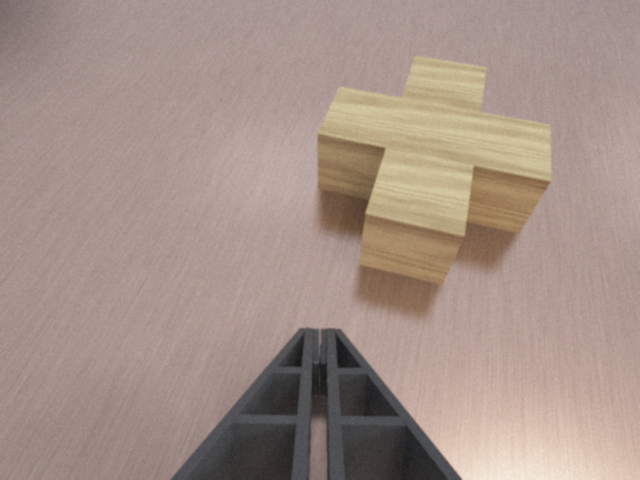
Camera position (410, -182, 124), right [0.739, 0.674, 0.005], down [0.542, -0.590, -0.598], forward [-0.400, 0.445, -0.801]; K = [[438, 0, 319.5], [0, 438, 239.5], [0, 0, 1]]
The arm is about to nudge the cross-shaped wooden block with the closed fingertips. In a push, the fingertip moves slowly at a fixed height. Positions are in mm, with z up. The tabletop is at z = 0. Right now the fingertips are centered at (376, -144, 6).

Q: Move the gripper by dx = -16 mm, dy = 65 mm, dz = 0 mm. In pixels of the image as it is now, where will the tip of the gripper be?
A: (408, 192)

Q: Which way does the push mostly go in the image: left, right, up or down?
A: up

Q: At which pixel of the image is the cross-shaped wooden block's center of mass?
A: (427, 158)

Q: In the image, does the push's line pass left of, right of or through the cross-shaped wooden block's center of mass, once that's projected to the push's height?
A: Through it

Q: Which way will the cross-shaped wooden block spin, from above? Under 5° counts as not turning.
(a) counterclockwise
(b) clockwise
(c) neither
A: c

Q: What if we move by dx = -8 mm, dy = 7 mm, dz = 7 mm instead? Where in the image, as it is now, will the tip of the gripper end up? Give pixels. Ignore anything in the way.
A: (316, 299)
